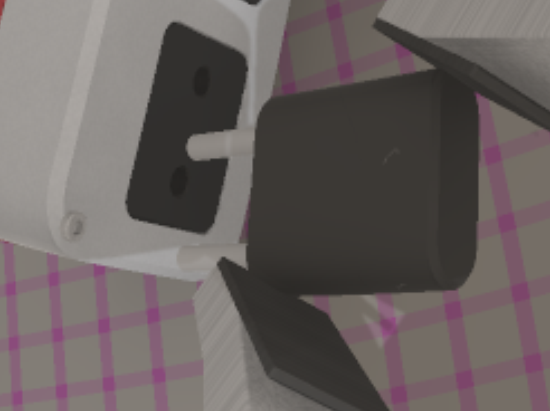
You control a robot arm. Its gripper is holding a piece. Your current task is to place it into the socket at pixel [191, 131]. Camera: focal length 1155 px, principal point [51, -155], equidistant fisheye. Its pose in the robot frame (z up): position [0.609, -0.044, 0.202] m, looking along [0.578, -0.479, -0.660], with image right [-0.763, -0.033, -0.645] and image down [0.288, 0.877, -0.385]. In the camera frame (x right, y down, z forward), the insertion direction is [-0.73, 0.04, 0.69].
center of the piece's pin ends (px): [188, 202]
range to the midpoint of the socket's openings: 21.3 cm
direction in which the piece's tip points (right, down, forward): [-0.66, 0.27, 0.70]
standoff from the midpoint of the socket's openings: 11.8 mm
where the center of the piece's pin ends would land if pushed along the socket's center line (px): [133, 192]
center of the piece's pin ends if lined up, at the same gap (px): [245, 139]
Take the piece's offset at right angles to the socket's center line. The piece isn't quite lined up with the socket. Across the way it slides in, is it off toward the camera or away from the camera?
toward
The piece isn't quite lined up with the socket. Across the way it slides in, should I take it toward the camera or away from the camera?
away
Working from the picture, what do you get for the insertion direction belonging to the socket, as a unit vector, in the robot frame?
[0.96, -0.27, 0.00]
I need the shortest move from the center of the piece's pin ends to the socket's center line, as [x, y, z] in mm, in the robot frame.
[-3.7, -13.1, -12.7]
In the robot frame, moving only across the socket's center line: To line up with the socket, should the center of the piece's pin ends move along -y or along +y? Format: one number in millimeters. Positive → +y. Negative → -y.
-13.1
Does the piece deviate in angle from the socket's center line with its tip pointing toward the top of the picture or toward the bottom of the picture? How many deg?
down, 11.4°
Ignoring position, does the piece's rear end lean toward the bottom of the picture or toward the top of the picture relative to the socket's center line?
up
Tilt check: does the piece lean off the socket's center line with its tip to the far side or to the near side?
far side
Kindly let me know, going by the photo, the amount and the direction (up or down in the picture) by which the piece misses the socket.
Down, 12.4 mm
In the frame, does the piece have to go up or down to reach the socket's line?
It has to go up in the frame.
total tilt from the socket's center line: 13.6°
